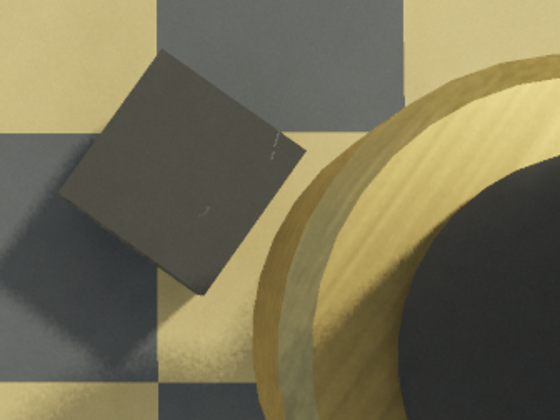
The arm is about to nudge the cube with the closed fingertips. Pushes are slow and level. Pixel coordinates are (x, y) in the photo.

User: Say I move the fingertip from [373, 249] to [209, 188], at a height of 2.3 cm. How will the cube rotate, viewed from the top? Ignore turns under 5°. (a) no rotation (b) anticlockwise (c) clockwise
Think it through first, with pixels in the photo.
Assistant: In the photo, it goes mostly left.
The center of mass is at [180, 180].
The push's line passes through the center of mass.
Pushing left, through the center of mass, slides it with almost no turn.
Answer: a
